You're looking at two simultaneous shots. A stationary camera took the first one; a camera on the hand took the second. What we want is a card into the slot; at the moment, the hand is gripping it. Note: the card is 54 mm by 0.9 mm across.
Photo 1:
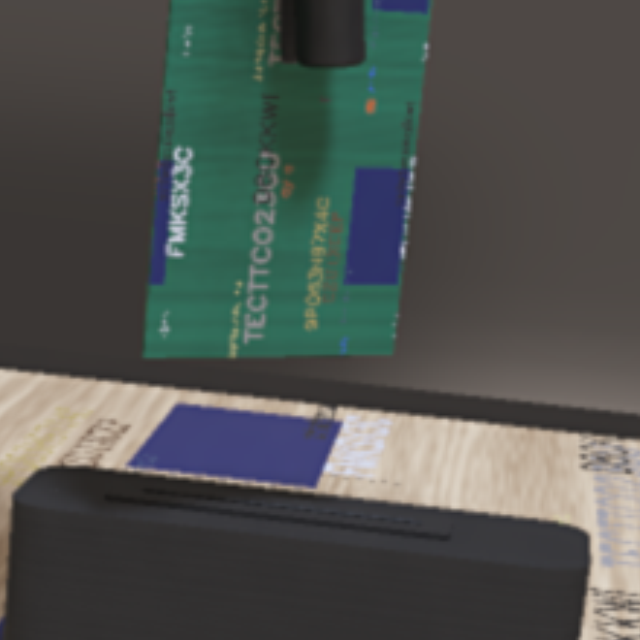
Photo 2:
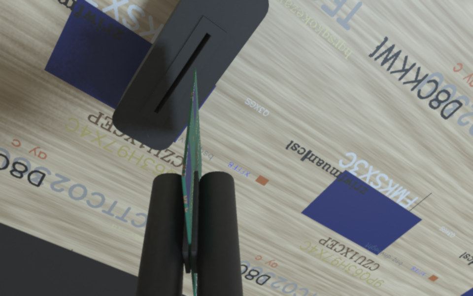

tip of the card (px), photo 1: (270, 356)
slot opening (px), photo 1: (279, 506)
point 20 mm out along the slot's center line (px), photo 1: (289, 407)
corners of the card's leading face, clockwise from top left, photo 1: (148, 357), (384, 354), (386, 355), (150, 358)
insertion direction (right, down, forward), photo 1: [-0.08, 0.95, 0.30]
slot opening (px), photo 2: (180, 75)
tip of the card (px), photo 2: (198, 119)
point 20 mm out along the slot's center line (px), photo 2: (178, 89)
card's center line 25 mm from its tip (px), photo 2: (196, 145)
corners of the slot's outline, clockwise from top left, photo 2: (206, 32), (210, 35), (157, 113), (153, 111)
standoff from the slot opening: 0.0322 m
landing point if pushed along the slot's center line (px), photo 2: (199, 94)
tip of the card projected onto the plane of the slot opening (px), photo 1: (255, 521)

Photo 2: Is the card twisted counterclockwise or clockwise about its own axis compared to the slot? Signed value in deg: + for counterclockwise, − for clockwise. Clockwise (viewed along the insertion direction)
36.4

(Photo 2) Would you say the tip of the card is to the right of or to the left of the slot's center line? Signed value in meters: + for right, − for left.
0.0119

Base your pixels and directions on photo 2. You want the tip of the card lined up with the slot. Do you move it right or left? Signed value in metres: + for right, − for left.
-0.0119

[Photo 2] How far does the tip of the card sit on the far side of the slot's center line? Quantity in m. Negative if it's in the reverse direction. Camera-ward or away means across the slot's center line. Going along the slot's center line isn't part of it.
0.0092

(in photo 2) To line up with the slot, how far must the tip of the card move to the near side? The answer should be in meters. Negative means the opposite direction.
0.0092
